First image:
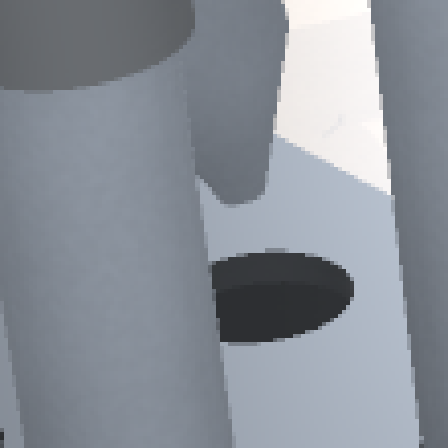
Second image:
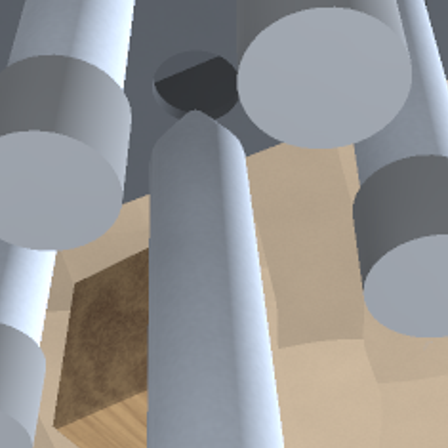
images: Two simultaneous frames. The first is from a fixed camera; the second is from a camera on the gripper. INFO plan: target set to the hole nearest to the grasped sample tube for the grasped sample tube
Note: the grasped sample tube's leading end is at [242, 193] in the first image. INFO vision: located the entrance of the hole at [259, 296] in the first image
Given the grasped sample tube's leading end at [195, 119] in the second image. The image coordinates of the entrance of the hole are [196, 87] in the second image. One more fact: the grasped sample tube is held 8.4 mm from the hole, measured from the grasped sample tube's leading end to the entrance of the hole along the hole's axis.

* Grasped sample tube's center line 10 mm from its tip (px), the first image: [204, 68]
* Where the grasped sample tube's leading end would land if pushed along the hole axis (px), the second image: [196, 86]
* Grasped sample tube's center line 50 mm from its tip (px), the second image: [209, 350]
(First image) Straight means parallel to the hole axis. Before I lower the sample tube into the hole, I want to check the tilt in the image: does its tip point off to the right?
Yes
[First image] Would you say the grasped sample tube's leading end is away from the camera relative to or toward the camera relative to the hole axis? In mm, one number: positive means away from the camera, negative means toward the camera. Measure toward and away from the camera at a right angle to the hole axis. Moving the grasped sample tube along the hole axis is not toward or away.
0
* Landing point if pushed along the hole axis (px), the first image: [256, 297]
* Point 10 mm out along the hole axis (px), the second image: [195, 127]
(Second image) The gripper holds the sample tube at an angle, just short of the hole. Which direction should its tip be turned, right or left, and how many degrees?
Right, 3 degrees
